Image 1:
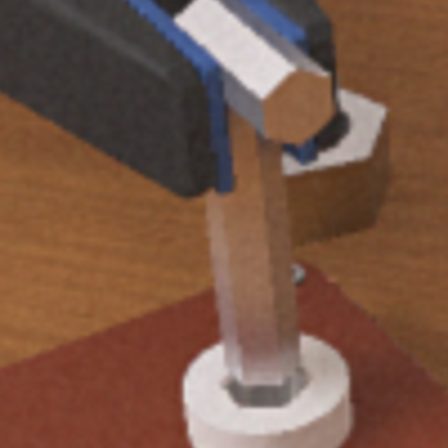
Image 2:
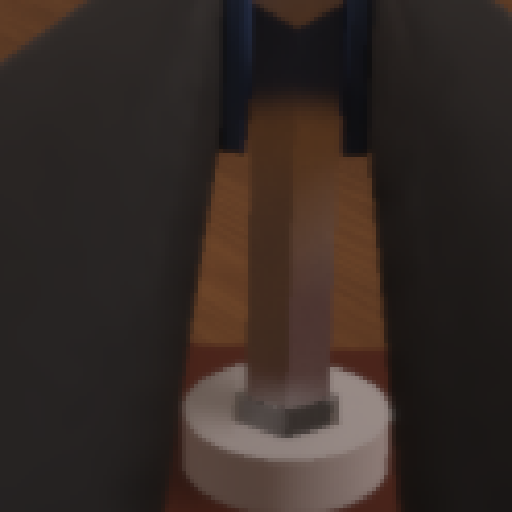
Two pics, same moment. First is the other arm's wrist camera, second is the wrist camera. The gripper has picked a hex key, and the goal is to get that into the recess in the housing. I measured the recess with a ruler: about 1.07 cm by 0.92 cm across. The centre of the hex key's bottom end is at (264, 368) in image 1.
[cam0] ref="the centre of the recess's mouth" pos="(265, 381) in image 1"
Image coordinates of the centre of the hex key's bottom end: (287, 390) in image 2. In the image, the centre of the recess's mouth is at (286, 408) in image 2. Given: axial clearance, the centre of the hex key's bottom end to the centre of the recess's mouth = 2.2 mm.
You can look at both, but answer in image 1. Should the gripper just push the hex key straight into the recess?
Yes. It's lined up and straight, so guide it straight in.
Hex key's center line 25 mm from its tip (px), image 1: (246, 204)
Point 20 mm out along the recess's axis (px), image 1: (250, 253)
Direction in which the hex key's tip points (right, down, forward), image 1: [0.01, 0.78, 0.62]
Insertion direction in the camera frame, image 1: [0.02, 0.79, 0.62]
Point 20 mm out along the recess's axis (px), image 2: (292, 238)
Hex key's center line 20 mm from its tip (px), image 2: (292, 218)
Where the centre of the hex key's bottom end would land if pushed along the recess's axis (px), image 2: (286, 408)
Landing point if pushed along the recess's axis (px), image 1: (265, 381)
